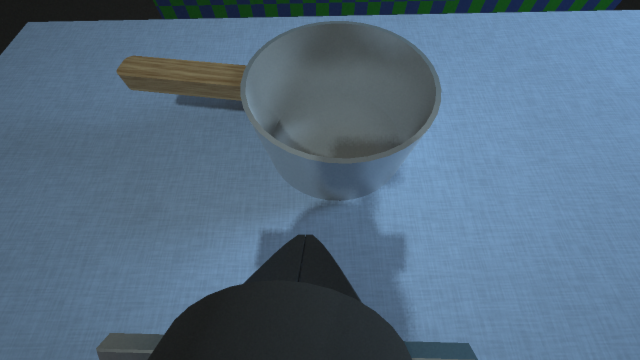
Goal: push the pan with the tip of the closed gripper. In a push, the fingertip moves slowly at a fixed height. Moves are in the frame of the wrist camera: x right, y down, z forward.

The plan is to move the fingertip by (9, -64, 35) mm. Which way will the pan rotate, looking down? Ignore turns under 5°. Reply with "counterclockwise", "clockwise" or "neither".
neither

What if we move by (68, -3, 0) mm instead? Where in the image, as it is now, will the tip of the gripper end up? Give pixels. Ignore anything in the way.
(429, 234)

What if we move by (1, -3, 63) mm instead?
(311, 218)

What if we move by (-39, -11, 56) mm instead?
(258, 209)

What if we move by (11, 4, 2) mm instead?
(325, 246)

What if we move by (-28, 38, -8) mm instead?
(251, 317)

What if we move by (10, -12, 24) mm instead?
(323, 211)

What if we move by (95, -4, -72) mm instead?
(630, 282)
